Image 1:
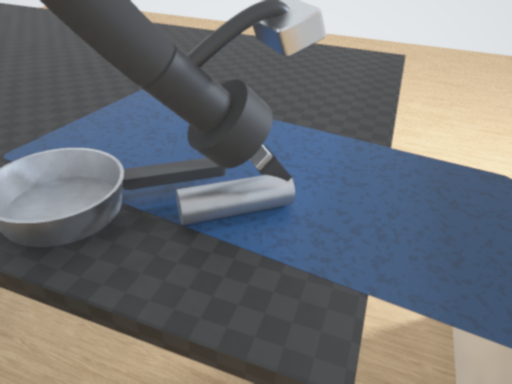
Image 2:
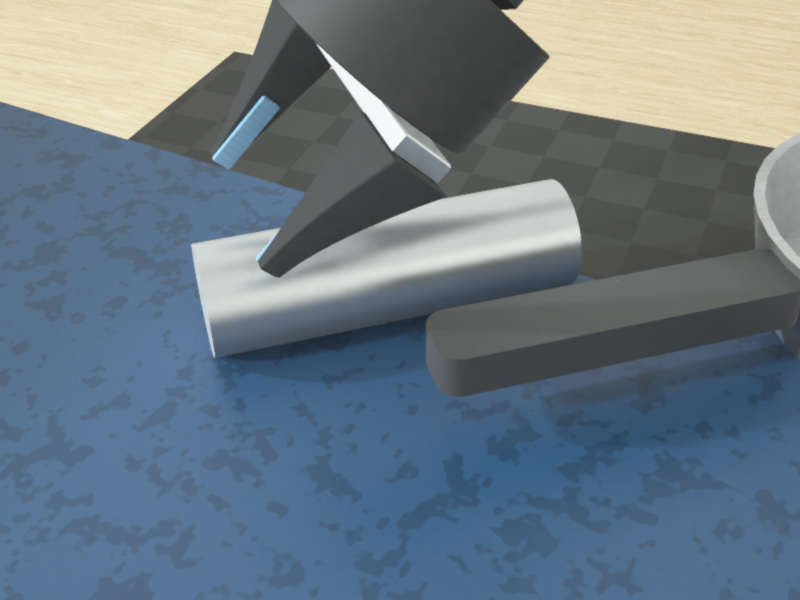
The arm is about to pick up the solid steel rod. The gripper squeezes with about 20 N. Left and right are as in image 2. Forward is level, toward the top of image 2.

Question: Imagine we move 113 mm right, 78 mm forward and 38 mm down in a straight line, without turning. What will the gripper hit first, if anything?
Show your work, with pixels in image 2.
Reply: Path of the gripper's tip: (240, 211) to (578, 176)
Height above the table: 51 mm to 13 mm
After 64 mm, a finger hits the solid steel rod at (452, 241).
Answer: The solid steel rod
